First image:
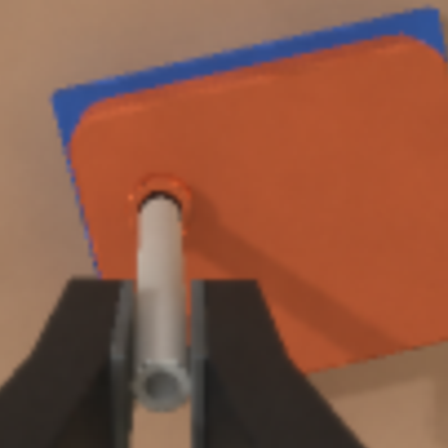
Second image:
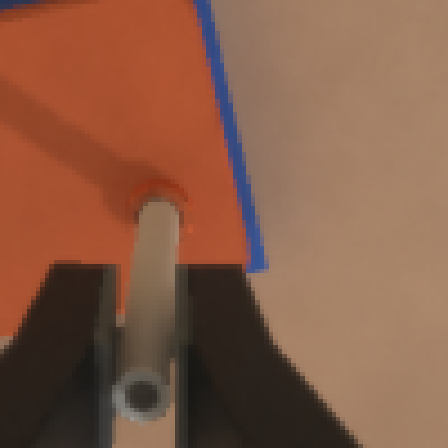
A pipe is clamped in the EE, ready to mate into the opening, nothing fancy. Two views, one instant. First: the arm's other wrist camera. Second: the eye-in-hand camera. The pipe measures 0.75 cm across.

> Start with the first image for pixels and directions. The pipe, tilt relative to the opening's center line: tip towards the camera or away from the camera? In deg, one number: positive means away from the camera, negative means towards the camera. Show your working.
If it were straight, the pipe would be seen about 17° from end-on
It's seen about 17° from end-on
Its tail end leans 17 - 17 = 0°
=> 0
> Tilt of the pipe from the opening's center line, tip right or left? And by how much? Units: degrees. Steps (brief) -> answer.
Tip at (160, 217)
50 mm back along its center line: (161, 316)
If it were straight, that would be at (153, 316)
The difference has a component of 8.0 px right
At about 6.99 px/mm, that's 8.0 / 6.99 = 1.1 mm
Its tail end leans asin(1.1 / 50) = 1° that way, so its tip points left
=> left, 1 degree
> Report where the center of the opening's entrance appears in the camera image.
(160, 212)
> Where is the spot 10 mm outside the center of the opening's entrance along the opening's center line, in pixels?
(159, 227)
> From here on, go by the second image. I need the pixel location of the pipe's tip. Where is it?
(159, 217)
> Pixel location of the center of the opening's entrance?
(159, 219)
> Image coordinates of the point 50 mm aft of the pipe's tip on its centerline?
(148, 323)
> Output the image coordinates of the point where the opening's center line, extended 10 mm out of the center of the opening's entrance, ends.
(158, 236)
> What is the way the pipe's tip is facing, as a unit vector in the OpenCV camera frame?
[0.02, -0.20, 0.98]
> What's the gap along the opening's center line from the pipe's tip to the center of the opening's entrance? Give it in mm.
Hard to tell at this size: about 0 to 17 mm. A closer look would settle it.
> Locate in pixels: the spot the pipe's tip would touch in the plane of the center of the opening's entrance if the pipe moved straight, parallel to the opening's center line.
(159, 216)
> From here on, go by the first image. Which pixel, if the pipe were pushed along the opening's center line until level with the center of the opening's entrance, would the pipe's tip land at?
(160, 215)
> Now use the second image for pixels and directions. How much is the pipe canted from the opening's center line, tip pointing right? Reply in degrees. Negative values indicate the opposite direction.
1
